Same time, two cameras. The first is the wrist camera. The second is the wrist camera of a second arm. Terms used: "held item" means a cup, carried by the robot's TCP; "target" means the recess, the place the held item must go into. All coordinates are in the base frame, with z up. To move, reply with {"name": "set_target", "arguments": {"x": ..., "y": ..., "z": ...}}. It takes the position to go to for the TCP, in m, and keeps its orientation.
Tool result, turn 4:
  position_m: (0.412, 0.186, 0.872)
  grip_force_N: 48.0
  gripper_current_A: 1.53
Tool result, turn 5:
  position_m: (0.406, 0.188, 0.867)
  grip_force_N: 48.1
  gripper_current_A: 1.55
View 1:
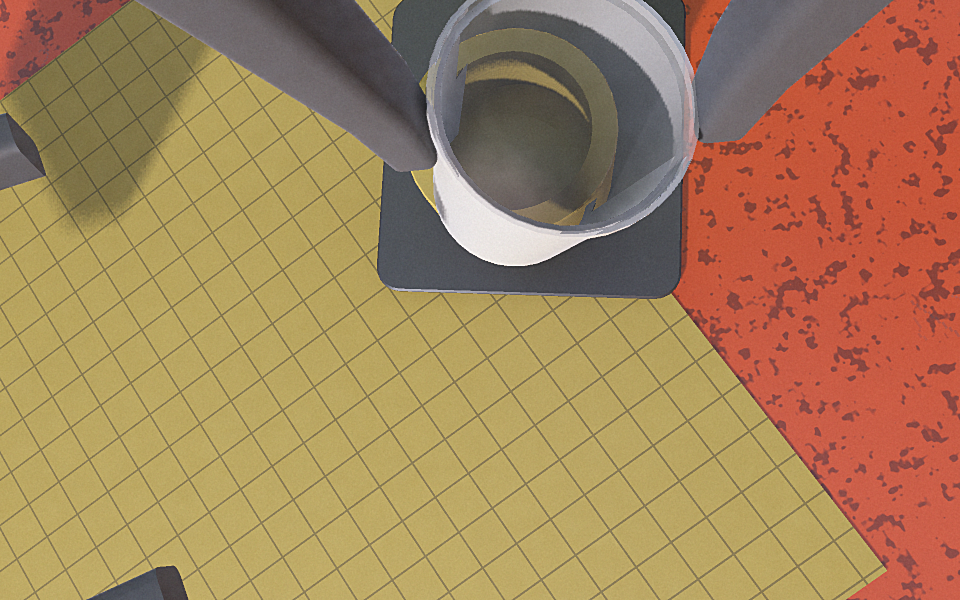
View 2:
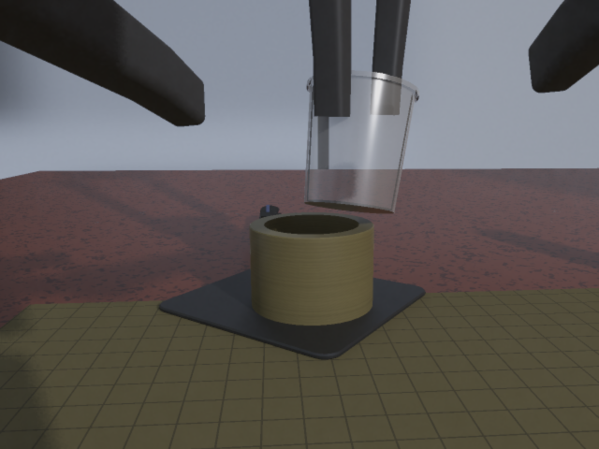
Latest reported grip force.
48.1 N
